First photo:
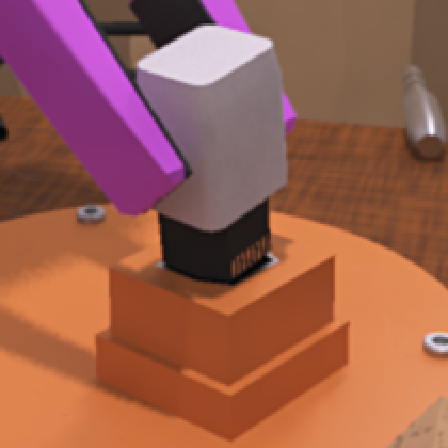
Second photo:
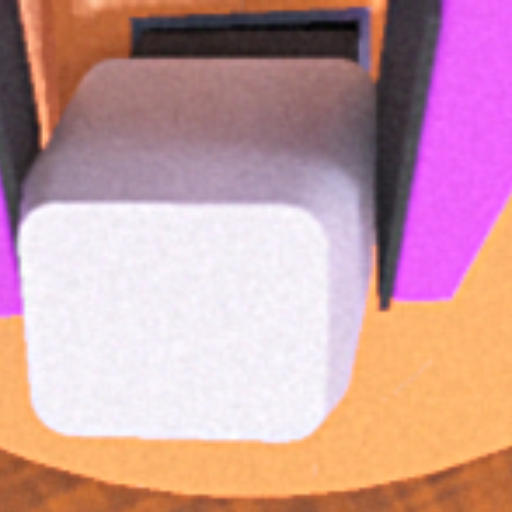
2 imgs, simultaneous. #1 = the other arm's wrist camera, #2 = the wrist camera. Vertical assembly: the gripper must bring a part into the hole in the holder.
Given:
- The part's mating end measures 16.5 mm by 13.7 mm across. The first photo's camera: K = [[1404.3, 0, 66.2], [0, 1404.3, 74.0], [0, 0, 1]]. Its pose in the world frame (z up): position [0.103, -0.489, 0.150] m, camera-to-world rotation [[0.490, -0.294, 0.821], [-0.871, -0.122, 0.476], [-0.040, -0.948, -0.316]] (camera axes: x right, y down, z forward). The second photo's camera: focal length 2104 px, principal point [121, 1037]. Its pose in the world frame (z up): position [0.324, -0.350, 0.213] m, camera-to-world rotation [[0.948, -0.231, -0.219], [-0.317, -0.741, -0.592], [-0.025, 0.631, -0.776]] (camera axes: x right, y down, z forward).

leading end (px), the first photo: [221, 253]
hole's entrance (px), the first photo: [222, 260]
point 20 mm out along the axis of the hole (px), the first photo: [221, 156]
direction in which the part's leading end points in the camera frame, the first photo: [0.12, 0.89, 0.43]
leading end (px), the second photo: [250, 123]
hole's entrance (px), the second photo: [251, 119]
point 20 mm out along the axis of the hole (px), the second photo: [257, 199]
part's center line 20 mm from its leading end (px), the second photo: [215, 215]
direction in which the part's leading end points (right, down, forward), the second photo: [0.17, -0.66, 0.74]
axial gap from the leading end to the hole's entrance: 1.4 mm
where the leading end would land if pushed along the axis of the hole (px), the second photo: [249, 118]
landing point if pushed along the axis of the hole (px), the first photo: [221, 260]
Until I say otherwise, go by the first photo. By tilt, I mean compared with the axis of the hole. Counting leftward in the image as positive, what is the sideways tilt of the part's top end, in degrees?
4°
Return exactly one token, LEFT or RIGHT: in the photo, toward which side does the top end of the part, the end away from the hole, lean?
LEFT
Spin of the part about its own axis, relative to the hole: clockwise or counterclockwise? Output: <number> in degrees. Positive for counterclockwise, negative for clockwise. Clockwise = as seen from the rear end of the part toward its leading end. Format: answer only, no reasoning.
0
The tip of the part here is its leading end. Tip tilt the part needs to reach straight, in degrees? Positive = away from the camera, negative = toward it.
-8°
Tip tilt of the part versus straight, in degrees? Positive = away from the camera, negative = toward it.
+8°
